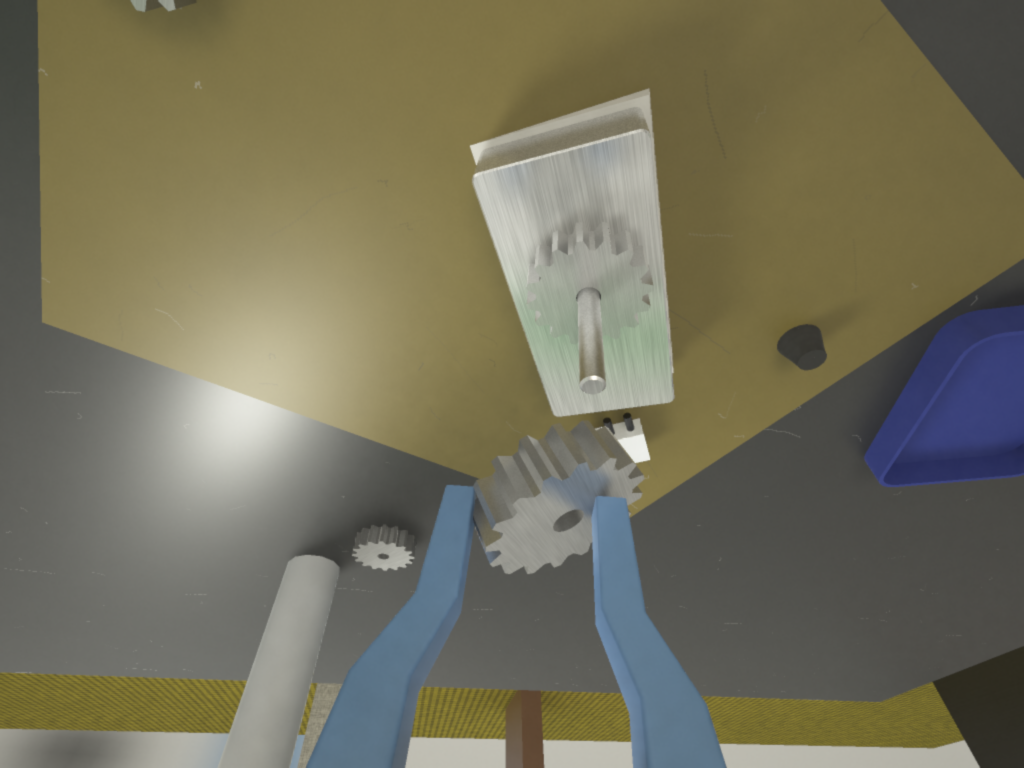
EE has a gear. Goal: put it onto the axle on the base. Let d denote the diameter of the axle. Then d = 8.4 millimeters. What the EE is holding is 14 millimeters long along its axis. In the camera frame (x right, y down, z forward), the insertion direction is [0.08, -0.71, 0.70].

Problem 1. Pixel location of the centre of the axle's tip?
[592, 387]
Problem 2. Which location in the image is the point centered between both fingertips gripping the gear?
[534, 502]
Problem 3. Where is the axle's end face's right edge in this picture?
[603, 387]
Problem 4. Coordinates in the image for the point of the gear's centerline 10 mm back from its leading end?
[561, 508]
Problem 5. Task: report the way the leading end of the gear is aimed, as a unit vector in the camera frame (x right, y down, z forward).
[-0.39, -0.62, 0.68]
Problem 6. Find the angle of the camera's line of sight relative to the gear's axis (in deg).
59°
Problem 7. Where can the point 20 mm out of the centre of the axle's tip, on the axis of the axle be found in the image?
[595, 436]
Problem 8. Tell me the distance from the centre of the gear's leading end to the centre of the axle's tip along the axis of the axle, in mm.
28.9 mm
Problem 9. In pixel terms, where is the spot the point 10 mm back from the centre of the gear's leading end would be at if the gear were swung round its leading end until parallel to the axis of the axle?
[544, 512]
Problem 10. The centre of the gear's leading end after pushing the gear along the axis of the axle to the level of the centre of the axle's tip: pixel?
[548, 408]
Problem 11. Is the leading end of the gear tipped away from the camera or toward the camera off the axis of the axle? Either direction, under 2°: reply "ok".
ok
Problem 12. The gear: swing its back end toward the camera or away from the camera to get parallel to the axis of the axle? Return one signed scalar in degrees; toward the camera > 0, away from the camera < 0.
-1
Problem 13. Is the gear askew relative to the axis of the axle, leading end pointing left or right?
left
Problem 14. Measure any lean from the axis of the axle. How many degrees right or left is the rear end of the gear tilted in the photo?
28° right.
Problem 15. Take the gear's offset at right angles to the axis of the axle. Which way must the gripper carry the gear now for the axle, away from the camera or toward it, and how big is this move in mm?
Toward the camera, 10.2 mm.
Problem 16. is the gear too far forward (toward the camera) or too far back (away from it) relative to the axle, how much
too far back, 10.2 mm
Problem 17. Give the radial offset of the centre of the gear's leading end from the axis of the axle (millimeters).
17.6 mm
